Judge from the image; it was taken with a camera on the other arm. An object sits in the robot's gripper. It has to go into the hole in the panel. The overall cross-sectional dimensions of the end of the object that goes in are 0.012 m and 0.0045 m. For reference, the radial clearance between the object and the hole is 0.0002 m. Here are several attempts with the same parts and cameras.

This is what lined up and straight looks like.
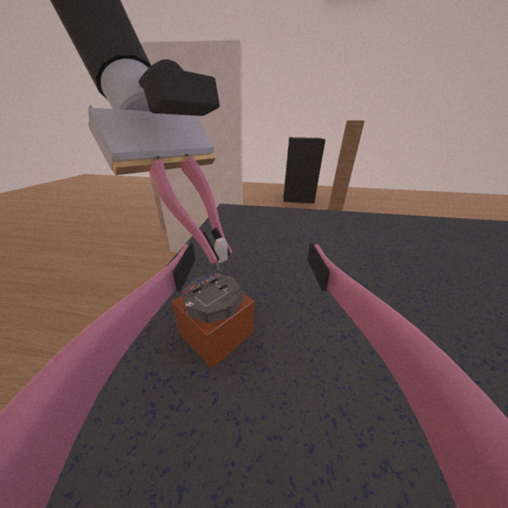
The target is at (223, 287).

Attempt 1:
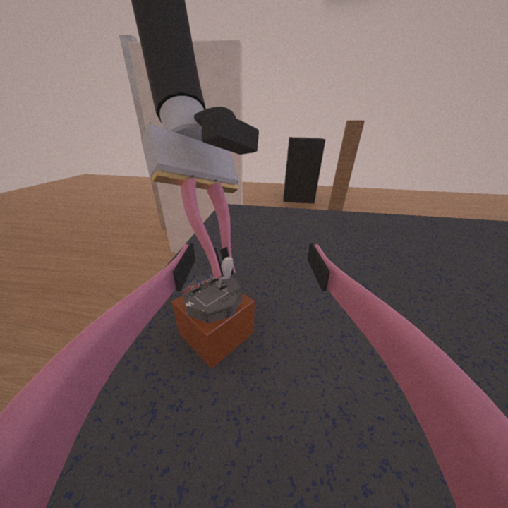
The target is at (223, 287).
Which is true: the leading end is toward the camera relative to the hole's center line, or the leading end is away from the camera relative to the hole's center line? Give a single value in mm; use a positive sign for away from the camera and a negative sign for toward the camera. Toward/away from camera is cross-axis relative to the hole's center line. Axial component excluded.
1.4
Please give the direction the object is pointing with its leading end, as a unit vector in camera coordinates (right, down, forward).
[-0.25, 0.89, 0.37]

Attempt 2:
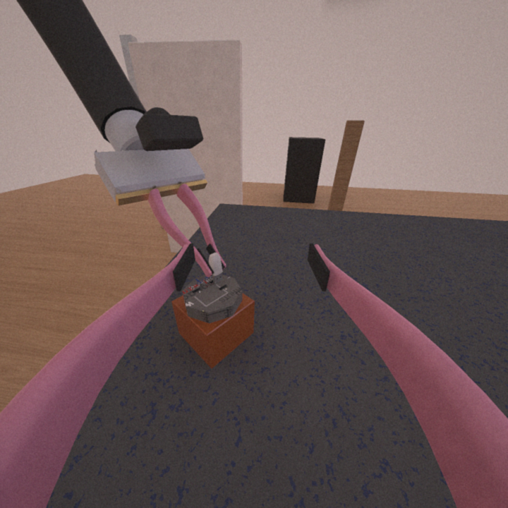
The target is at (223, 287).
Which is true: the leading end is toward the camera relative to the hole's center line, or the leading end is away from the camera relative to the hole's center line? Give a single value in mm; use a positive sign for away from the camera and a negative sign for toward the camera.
7.1
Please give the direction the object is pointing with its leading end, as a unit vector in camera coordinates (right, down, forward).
[0.07, 0.88, 0.46]

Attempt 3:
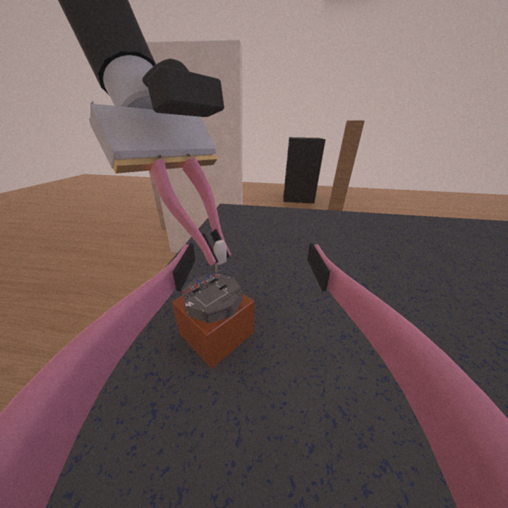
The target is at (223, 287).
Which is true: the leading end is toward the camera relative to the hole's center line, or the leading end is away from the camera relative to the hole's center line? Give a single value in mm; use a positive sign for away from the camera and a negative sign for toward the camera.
-1.2
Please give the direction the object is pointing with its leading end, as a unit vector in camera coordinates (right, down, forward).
[-0.06, 0.85, 0.52]

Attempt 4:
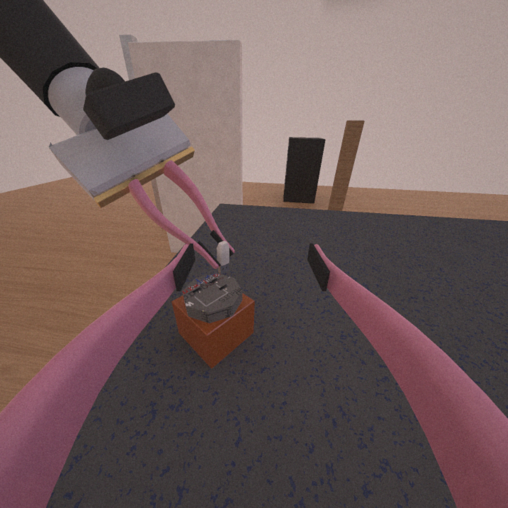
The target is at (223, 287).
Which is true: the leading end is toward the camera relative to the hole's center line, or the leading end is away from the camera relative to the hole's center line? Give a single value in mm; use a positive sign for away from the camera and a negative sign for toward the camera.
-1.3
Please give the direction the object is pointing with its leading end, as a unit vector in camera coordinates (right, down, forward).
[-0.06, 0.86, 0.51]

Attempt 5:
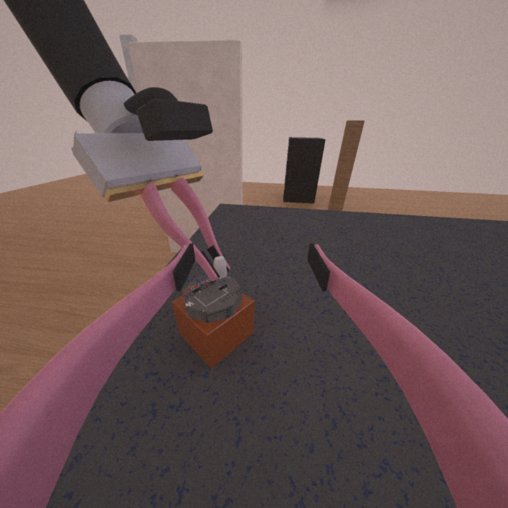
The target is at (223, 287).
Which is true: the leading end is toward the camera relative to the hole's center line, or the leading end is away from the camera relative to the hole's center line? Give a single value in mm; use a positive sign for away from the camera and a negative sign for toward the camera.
-3.4
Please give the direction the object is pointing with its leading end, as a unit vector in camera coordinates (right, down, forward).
[-0.01, 0.85, 0.53]

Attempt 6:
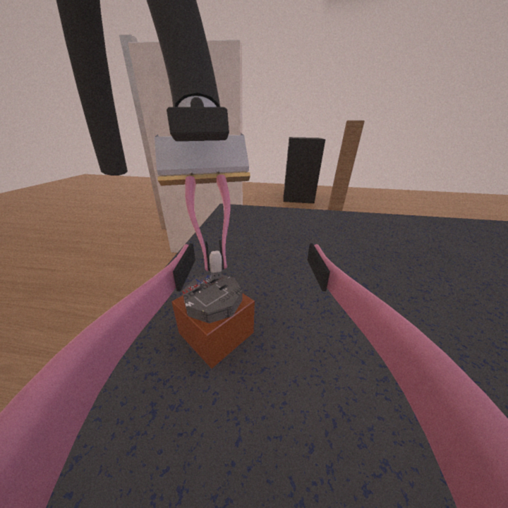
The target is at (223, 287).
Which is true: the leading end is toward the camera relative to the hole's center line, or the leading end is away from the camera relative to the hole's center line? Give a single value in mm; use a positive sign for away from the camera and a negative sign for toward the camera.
11.4
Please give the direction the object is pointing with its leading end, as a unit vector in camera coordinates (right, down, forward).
[-0.06, 0.84, 0.53]

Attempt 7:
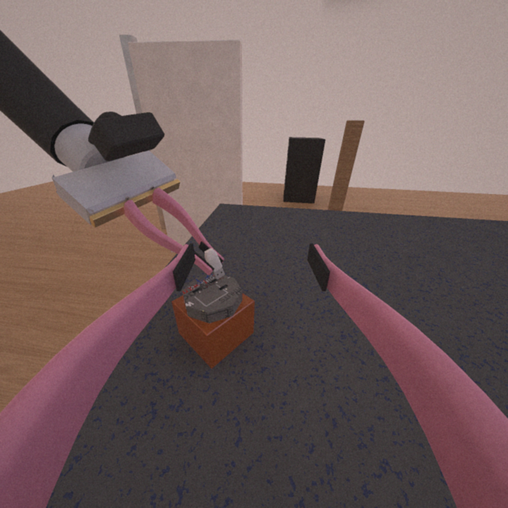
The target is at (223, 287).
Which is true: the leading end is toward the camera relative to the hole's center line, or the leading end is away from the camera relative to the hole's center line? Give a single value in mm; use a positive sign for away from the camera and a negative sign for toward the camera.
3.6
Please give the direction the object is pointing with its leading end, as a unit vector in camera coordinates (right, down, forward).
[0.29, 0.83, 0.48]
